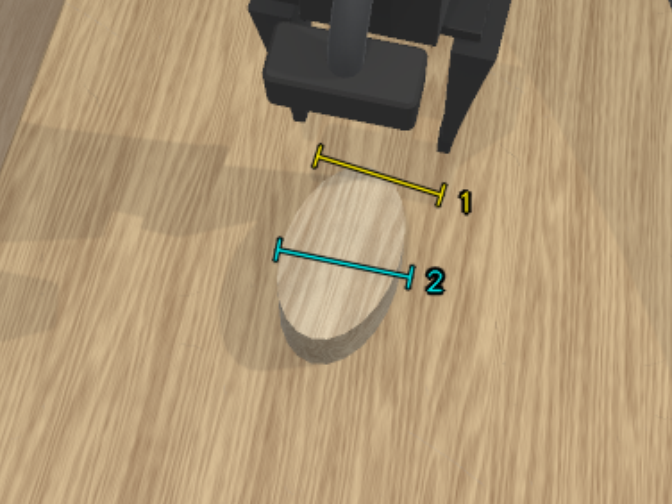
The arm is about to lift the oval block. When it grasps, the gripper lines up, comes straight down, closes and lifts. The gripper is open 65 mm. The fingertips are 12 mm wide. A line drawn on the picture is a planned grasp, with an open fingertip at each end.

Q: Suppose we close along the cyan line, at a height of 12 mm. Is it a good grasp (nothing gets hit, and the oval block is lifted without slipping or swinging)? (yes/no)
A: yes
